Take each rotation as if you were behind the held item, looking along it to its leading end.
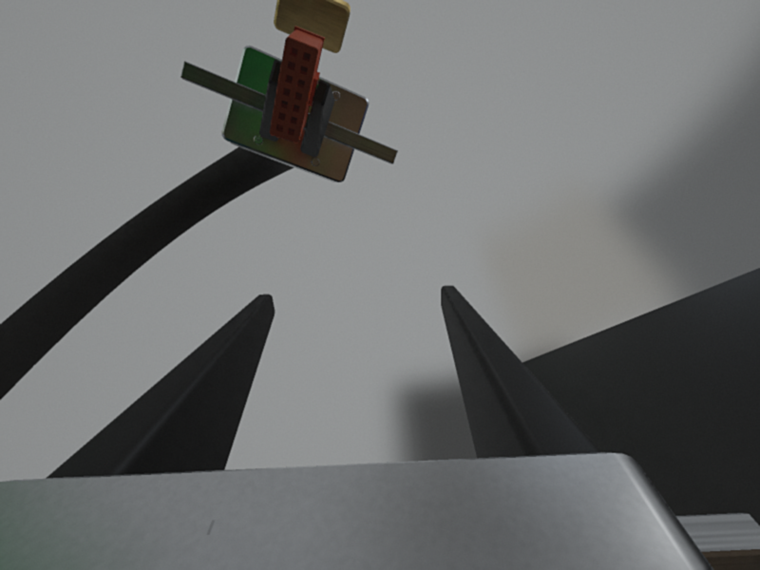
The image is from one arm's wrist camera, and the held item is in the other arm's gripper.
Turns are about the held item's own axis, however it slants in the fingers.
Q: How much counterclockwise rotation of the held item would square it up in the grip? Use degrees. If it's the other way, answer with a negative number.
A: 3.7
